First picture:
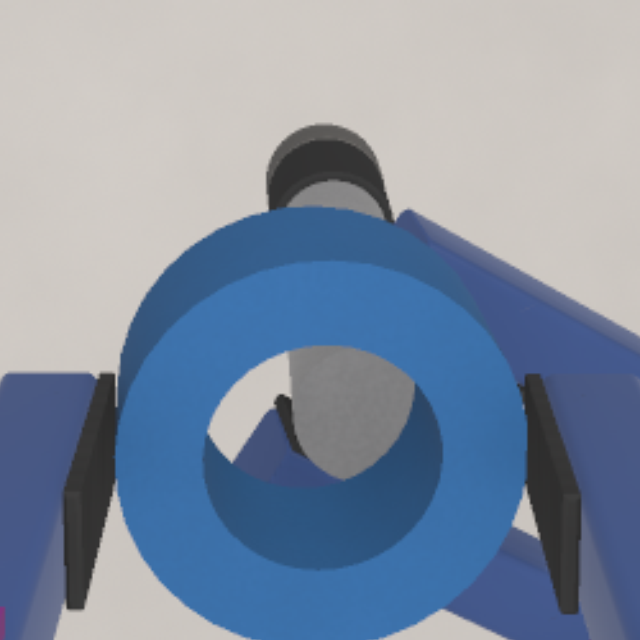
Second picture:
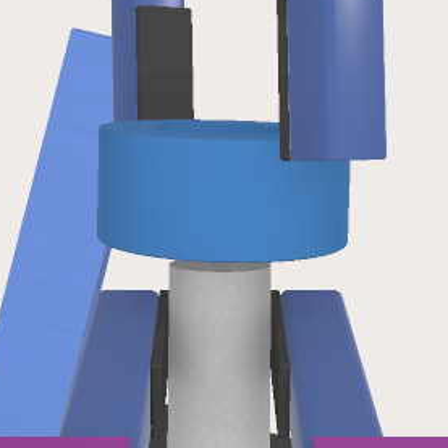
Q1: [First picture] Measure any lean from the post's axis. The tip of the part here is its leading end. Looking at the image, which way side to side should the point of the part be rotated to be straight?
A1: Right
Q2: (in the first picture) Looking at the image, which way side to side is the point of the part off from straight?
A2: Left
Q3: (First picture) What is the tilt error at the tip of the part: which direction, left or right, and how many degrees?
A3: Left, 3°
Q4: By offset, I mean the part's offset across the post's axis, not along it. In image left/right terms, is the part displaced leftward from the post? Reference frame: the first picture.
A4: Yes
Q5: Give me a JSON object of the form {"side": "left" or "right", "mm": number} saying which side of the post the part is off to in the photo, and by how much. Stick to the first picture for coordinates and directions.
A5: {"side": "left", "mm": 6}
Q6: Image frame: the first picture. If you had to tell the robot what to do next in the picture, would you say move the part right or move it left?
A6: I'd say move it right.
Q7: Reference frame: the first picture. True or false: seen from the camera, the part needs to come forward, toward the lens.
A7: False
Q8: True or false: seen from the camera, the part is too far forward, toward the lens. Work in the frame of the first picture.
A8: True
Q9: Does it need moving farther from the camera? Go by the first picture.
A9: Yes.
